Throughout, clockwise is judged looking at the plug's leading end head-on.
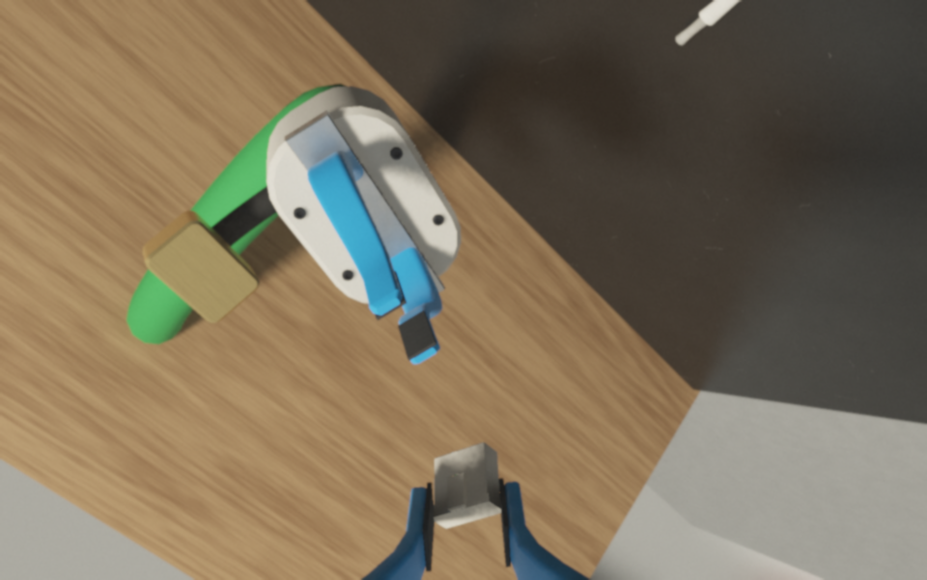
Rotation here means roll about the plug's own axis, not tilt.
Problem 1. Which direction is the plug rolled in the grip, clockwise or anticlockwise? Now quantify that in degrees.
Clockwise, 30.4 degrees
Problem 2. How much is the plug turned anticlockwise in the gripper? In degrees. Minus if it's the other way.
-30.4
